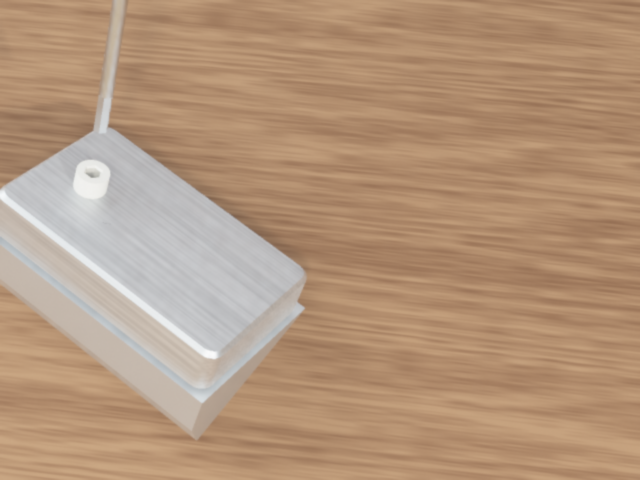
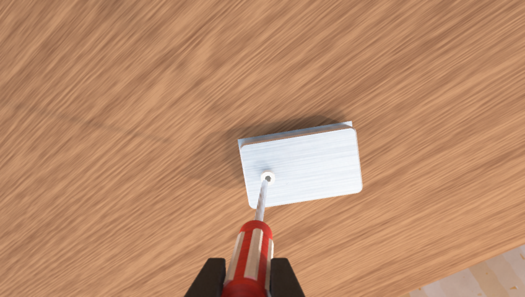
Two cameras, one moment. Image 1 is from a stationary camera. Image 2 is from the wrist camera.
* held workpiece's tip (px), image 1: (100, 129)
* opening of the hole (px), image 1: (93, 171)
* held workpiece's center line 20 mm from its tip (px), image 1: (111, 55)
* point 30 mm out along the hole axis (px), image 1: (116, 68)
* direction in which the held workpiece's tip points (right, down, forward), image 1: [-0.23, 0.71, 0.67]
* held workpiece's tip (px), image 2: (265, 182)
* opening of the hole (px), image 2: (267, 178)
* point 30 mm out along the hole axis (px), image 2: (269, 196)
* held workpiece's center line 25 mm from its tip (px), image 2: (262, 198)
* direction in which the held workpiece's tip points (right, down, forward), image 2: [0.06, -0.18, 0.98]
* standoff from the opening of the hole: 11.0 mm
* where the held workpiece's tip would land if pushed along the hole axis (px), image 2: (264, 176)
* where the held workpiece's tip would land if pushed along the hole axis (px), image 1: (92, 165)
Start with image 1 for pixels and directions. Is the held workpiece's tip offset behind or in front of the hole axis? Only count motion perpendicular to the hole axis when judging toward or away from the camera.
behind
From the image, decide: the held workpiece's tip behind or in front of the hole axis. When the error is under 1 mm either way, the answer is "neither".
behind
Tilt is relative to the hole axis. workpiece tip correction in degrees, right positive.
-3
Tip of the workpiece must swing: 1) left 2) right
1
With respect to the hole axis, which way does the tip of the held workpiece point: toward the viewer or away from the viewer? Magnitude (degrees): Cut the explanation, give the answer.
toward, 2 degrees
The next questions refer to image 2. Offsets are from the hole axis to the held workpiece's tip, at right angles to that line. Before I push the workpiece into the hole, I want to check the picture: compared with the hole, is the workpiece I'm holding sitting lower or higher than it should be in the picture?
higher
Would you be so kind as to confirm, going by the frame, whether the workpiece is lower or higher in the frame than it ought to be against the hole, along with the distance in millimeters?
Higher, 1.0 mm
